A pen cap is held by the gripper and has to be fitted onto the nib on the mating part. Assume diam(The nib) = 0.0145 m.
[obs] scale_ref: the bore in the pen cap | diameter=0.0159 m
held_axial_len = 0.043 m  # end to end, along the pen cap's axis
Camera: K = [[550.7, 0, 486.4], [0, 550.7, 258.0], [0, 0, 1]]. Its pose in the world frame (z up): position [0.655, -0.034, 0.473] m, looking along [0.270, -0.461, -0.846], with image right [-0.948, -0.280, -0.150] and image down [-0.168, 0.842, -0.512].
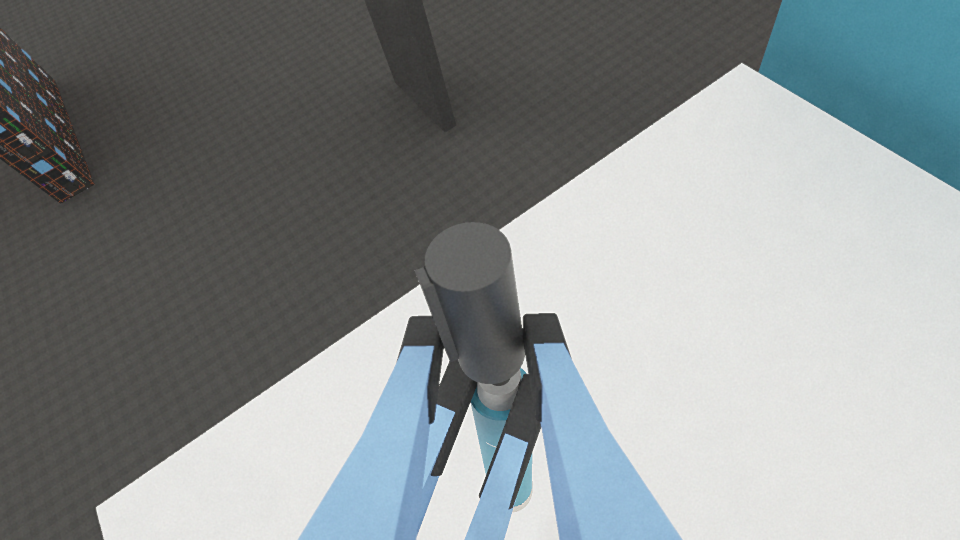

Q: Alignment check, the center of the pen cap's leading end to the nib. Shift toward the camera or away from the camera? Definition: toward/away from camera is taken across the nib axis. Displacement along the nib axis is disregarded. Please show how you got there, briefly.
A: Leading end at (491, 353), nib at (497, 364)
Gap along the axis ≈ 11.1 mm
Pushed straight on, it lands at (493, 371)
Its miss has a component of 6.7 px toward the camera
Scale that way ≈ 3.15 px/mm
Offset = 6.7 / 3.15 = 2.1 mm
Answer: Away

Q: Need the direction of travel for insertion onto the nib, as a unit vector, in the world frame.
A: [0.05, 0.14, -0.99]

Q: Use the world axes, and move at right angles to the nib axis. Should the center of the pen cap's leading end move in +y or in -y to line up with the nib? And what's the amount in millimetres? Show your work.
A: Move right ≈ 1.4 mm, along [-0.92, -0.37, -0.10]
Move away from the camera ≈ 2.1 mm, along [0.38, -0.92, -0.11]
y: 1.4 × -0.37 + 2.1 × -0.92 = -2.4 mm
Answer: -y, 2.4 mm

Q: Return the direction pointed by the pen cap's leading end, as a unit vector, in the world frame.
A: [-0.01, 0.12, -0.99]

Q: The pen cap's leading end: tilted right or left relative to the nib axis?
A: Right

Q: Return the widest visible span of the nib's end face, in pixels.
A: 15 px

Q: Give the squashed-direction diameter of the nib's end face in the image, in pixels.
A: 13 px

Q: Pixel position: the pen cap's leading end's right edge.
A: (525, 348)

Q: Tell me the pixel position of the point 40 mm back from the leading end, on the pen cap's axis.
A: (470, 264)

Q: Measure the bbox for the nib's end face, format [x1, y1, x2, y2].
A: [490, 358, 505, 371]

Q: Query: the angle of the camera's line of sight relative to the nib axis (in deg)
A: 27 degrees

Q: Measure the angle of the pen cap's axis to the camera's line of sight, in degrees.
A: 29 degrees

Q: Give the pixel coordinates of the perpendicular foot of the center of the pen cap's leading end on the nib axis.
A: (495, 345)

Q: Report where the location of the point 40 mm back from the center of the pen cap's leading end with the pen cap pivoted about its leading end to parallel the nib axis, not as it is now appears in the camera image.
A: (481, 263)
